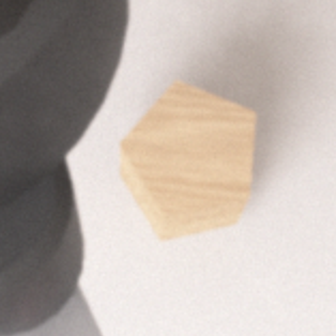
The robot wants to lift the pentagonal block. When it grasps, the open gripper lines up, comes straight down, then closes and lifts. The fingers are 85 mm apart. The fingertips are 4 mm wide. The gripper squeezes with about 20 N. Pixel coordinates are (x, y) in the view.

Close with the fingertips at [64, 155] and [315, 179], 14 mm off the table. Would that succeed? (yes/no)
yes
